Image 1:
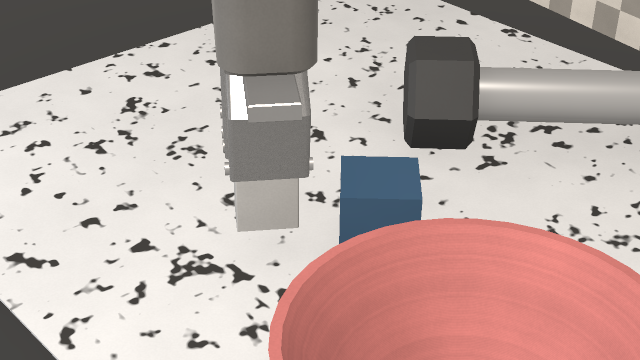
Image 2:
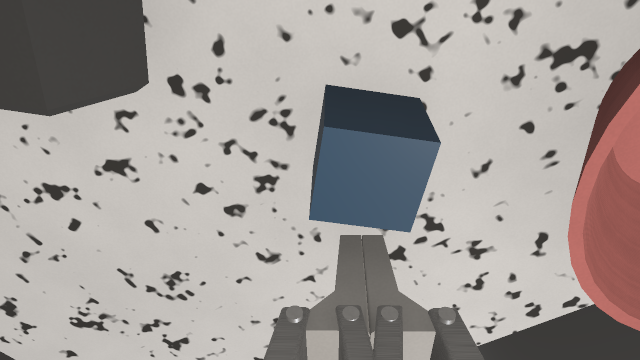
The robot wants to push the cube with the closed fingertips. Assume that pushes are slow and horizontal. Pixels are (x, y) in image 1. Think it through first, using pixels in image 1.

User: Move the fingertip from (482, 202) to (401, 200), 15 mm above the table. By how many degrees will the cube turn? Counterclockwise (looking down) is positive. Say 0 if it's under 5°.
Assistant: Center of mass: (378, 209)
Looking along the push, its line passes 7 mm right of the center of mass.
Pushing on the right turns it counterclockwise.
Answer: 9
